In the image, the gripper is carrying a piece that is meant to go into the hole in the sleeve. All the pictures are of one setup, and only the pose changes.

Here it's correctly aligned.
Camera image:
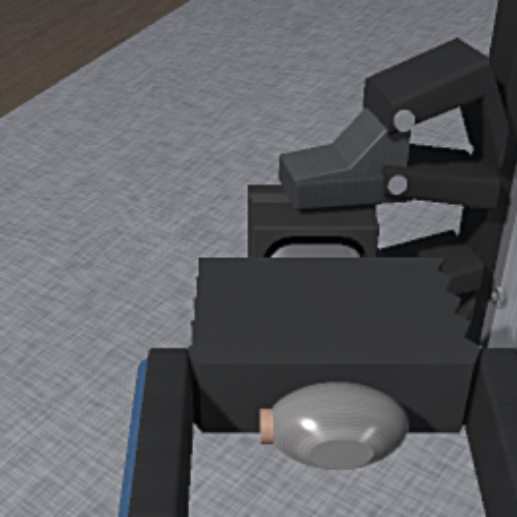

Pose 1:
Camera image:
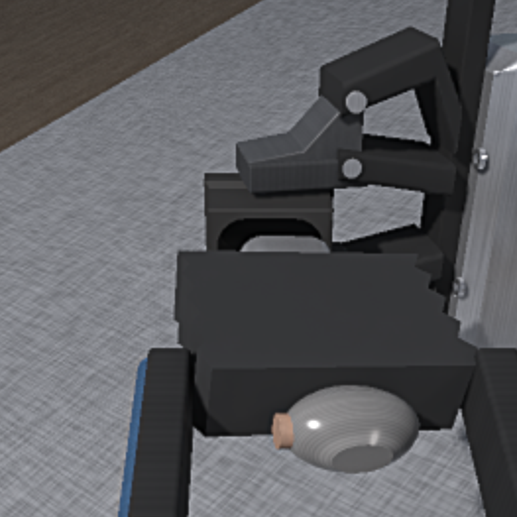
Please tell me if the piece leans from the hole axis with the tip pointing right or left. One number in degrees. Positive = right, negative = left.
-9

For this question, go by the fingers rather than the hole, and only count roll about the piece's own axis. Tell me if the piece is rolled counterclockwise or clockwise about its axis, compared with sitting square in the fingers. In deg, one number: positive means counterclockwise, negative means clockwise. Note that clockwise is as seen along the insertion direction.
-6

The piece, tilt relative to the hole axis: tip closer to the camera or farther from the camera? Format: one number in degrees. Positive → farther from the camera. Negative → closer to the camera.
-8

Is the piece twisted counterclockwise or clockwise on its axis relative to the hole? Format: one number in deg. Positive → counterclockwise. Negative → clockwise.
-6
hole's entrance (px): (269, 247)
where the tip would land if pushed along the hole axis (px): (283, 252)
